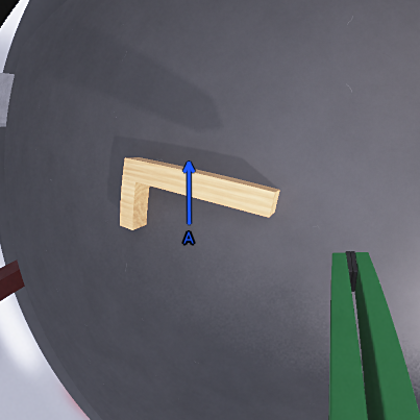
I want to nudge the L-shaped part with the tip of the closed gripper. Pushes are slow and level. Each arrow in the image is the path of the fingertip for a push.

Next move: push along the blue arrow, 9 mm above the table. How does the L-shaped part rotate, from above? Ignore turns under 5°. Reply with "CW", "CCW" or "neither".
CCW
